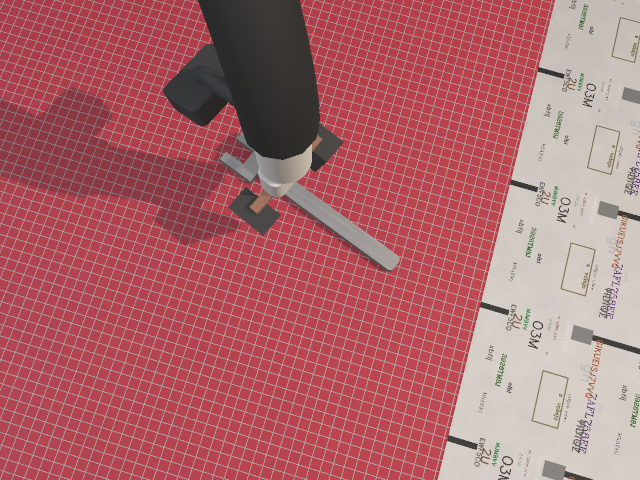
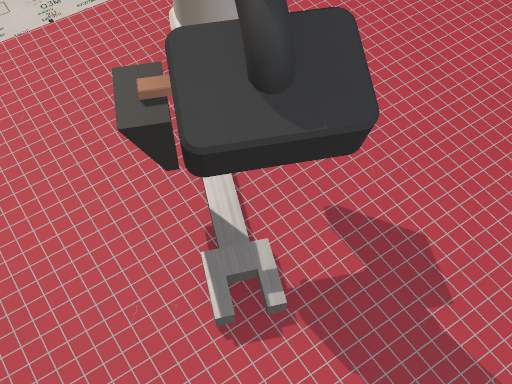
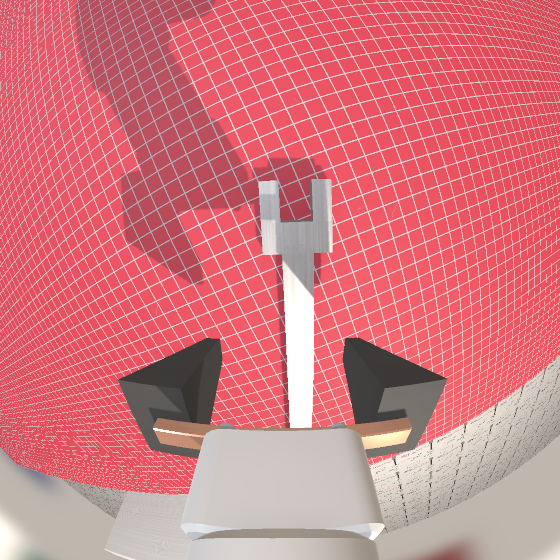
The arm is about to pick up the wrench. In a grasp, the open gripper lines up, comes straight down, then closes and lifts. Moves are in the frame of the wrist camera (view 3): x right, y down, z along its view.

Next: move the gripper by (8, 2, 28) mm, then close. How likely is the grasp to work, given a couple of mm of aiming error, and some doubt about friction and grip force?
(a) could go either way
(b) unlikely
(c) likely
a
